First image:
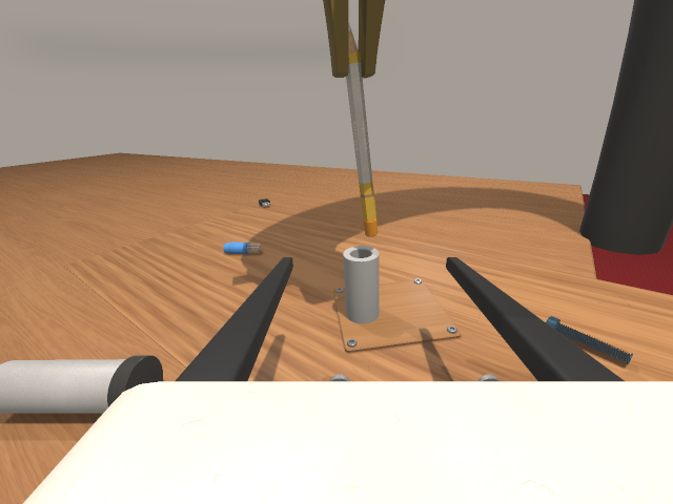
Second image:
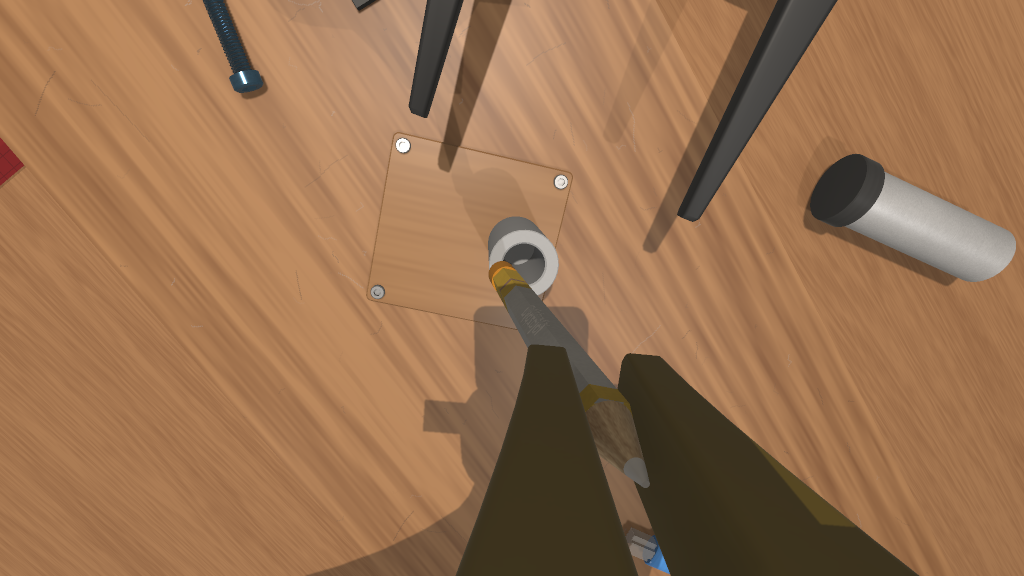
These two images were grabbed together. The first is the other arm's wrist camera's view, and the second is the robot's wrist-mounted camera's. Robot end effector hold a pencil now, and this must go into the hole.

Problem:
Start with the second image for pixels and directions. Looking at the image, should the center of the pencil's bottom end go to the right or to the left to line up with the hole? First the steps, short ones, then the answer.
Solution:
Leading end at (501, 273), hole at (524, 264)
Gap along the axis ≈ 12.7 mm
Pushed straight in, it lands at (500, 267)
Its miss has a component of 23.7 px to the left
Scale that way ≈ 2.62 px/mm
Offset = 23.7 / 2.62 = 9.0 mm
So: Right
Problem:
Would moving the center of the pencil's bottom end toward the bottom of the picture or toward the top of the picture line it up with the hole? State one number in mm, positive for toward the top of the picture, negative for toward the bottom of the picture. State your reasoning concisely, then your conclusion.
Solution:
Leading end at (501, 273), hole at (524, 264)
Gap along the axis ≈ 12.7 mm
Pushed straight in, it lands at (500, 267)
Its miss has a component of 1.9 px toward the bottom of the picture
Scale that way ≈ 2.58 px/mm
Offset = 1.9 / 2.58 = 0.7 mm
So: 0.7
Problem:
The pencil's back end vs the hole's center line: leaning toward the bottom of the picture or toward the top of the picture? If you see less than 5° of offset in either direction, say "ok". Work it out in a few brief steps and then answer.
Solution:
Leading end at (501, 273)
50 mm back along its center line: (526, 310)
If it were straight, that would be at (507, 311)
The difference has a component of 0.4 px toward the top of the picture
At about 3.66 px/mm, that's 0.4 / 3.66 = 0.1 mm
Its back end leans asin(0.1 / 50) = 0° that way
So: ok
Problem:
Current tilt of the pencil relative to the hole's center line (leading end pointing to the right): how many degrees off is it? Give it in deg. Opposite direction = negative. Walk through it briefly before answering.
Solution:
Leading end at (501, 273)
50 mm back along its center line: (526, 310)
If it were straight, that would be at (507, 311)
The difference has a component of 19.5 px to the right
At about 3.79 px/mm, that's 19.5 / 3.79 = 5.1 mm
Its back end leans asin(5.1 / 50) = 6° that way, so its leading end points to the left
So: -6
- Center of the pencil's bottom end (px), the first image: (371, 234)
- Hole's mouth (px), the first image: (361, 252)
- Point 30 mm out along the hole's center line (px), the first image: (360, 214)
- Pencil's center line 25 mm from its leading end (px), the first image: (368, 202)
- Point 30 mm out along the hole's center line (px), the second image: (530, 281)
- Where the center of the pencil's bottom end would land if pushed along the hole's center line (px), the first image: (371, 250)
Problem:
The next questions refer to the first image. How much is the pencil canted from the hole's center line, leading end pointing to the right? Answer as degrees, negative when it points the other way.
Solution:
5
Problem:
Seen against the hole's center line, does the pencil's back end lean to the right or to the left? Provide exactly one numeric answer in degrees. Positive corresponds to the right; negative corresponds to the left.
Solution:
-5
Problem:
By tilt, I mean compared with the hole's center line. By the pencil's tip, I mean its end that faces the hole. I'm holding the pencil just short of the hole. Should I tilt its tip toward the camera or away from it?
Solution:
Toward the camera.
